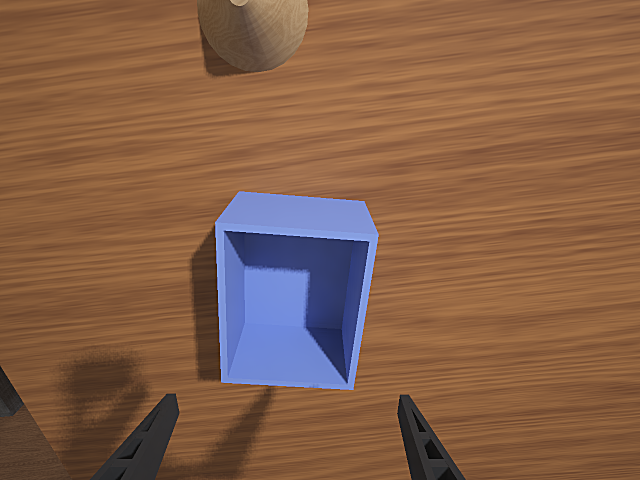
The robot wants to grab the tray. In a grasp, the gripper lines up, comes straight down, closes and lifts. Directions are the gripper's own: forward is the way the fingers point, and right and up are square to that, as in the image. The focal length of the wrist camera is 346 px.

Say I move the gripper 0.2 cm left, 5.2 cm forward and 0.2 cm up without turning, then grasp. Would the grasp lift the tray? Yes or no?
No

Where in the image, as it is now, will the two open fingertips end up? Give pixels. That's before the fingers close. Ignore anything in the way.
[209, 319] and [374, 320]

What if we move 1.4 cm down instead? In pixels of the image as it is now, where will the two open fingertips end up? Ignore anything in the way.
[182, 427] and [395, 427]

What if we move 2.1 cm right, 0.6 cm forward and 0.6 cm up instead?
[232, 379] and [446, 380]
